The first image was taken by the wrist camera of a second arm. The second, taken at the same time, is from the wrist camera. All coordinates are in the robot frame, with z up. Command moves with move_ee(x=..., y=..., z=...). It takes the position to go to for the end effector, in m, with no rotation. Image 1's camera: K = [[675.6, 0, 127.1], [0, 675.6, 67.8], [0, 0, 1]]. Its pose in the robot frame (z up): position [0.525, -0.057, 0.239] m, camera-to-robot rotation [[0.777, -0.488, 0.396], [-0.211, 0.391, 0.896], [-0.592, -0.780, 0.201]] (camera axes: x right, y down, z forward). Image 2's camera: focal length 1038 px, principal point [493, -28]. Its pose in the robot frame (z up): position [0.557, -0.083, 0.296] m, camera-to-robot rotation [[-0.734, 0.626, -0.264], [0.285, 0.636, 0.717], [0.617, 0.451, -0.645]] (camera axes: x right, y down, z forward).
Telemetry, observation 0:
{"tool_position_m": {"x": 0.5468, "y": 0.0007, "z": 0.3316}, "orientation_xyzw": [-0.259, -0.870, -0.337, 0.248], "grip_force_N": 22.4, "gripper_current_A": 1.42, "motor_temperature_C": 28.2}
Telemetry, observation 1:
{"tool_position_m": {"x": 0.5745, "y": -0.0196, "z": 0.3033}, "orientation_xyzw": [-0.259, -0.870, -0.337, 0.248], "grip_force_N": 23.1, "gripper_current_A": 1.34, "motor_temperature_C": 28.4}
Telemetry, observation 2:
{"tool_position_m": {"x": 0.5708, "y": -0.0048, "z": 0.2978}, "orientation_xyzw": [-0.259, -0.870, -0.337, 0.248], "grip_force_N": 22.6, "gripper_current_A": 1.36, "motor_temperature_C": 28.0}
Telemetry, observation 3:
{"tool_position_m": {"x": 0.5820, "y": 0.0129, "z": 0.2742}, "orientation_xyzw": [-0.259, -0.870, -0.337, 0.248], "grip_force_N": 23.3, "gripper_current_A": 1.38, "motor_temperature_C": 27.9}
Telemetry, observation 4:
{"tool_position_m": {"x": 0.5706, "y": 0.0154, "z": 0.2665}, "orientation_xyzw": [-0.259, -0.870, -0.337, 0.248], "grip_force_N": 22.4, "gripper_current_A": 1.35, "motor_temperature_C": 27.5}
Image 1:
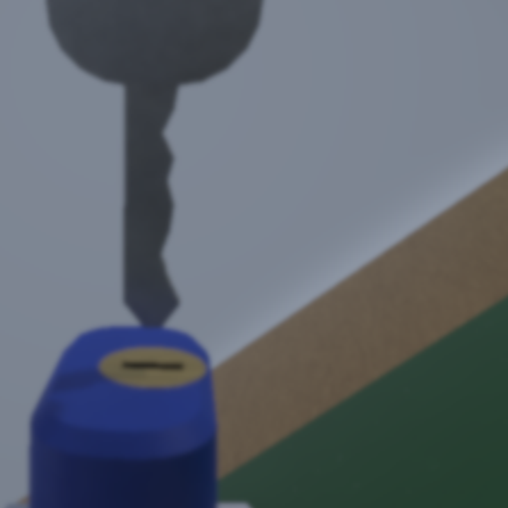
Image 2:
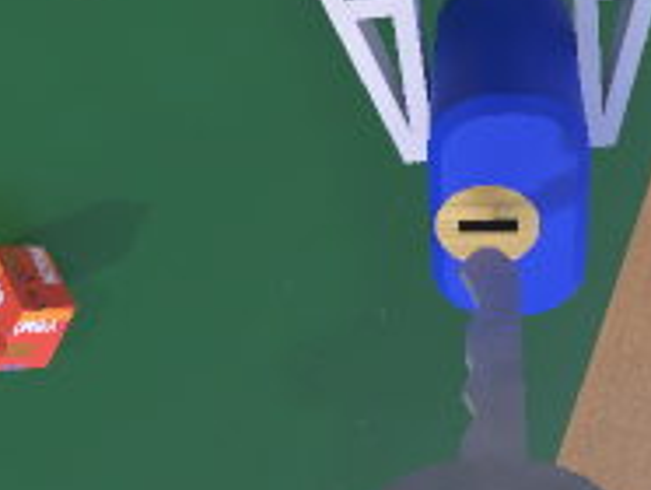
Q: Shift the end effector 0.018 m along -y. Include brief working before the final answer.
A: Now at {"x": 0.5706, "y": 0.0154, "z": 0.2665}
Move by {"x": 0.0000, "y": -0.0180, "z": 0.0000}
x: 0.5706 + 0.0000 = 0.5706
y: 0.0154 - 0.0180 = -0.0026
z: 0.2665 + 0.0000 = 0.2665
=> move_ee(x=0.5706, y=-0.0026, z=0.2665)
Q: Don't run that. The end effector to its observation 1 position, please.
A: move_ee(x=0.5745, y=-0.0196, z=0.3033)
